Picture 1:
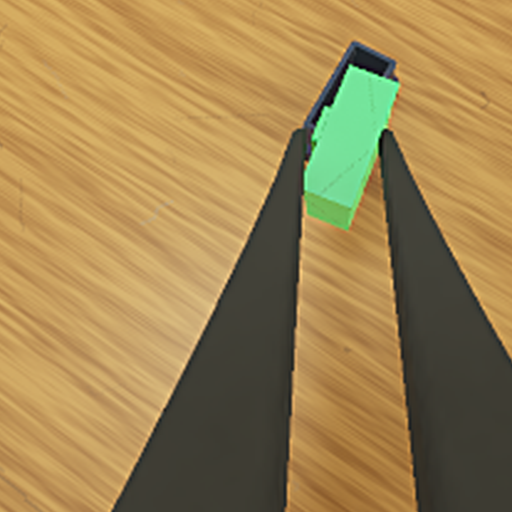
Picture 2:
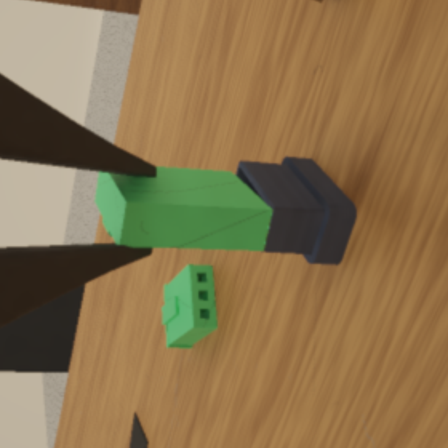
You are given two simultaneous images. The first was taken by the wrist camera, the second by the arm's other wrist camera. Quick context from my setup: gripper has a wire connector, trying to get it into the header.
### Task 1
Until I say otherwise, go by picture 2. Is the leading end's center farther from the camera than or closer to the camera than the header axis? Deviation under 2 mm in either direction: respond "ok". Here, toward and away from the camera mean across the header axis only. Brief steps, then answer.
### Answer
Picture 2: leading end at (247, 208), header at (249, 203)
Picture 1: leading end at (346, 175), header at (350, 92)
Let g be the gap along the axis, d the offset away from picture 2's camera, and s the offset downward in picture 2
s ≈ 1.1 mm
In picture 2 it looks 0.2 mm out along the axis: 0.92 g + 0.39 d = 0.2
In picture 1 it looks -16.7 mm out along the axis: 0.38 g + 0.92 d - 0.09 s = -16.7
Solving: g = 9.5 mm, d = -22.0 mm
=> closer

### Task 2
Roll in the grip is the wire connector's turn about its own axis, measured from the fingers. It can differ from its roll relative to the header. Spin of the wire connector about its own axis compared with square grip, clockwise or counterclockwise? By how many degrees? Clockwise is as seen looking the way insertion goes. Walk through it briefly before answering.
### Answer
Across its leading end, its midline runs from (243, 228) to (251, 189)
Square in the fingers, that would run from (246, 230) to (248, 187)
So it's rolled about 22° clockwise
=> clockwise, 22°

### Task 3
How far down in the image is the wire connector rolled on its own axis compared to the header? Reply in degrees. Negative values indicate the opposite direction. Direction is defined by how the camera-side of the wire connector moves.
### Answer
-7

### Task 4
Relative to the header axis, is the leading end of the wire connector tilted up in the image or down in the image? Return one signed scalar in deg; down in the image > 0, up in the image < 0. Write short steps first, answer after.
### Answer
Leading end at (247, 208)
20 mm back along its center line: (152, 204)
If it were straight, that would be at (151, 202)
The difference has a component of 1.8 px down in the image
At about 5.2 px/mm, that's 1.8 / 5.2 = 0.3 mm
Its back end leans asin(0.3 / 20) = 1° that way, so its leading end points up in the image
=> -1

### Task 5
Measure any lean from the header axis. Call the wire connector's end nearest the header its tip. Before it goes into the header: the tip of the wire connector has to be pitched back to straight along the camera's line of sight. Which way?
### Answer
Toward the lens

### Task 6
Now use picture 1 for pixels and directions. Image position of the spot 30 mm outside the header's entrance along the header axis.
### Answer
(357, 30)

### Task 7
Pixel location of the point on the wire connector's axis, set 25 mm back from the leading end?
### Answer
(349, 140)

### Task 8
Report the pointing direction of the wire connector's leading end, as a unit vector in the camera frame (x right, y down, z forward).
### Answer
[0.00, 0.30, 0.95]

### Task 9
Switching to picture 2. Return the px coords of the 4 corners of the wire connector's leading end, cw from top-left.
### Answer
(232, 171), (273, 209), (264, 251), (224, 208)

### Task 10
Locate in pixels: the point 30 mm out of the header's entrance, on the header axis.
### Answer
(124, 194)

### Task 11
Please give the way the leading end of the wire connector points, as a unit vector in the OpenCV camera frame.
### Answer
[0.95, 0.07, 0.29]

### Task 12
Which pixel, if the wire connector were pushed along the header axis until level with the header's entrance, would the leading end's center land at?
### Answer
(291, 212)

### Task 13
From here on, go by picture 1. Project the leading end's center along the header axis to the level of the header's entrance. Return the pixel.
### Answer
(345, 187)

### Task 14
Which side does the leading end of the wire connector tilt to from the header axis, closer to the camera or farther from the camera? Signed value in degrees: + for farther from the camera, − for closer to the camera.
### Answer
2

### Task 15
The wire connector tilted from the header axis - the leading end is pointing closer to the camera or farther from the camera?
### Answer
farther
